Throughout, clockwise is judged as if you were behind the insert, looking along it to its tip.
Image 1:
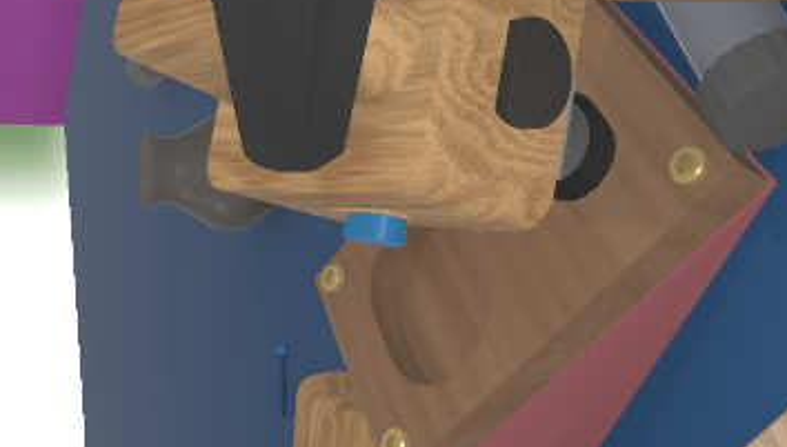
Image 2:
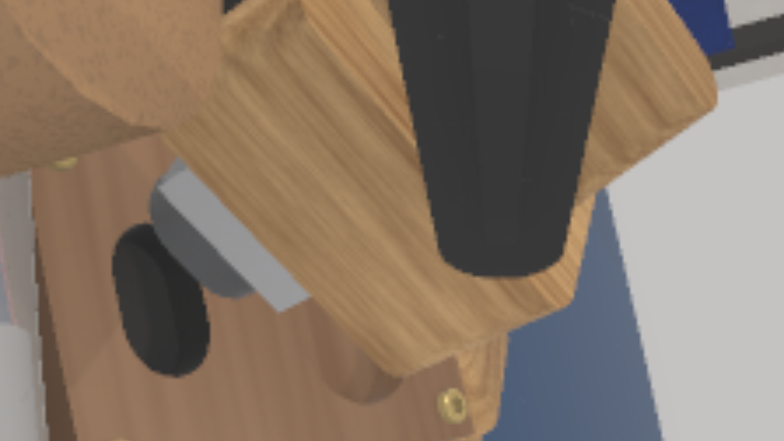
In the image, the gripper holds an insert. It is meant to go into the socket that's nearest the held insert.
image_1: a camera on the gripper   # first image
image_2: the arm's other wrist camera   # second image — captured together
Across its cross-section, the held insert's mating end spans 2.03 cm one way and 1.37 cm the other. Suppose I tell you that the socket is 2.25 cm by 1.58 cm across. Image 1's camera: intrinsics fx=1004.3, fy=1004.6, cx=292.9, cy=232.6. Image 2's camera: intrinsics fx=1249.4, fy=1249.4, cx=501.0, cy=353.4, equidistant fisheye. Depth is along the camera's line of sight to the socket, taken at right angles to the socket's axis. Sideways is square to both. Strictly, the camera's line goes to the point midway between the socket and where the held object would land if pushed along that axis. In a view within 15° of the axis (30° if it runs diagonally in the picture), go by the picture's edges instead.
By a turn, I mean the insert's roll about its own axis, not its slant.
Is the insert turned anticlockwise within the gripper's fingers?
no
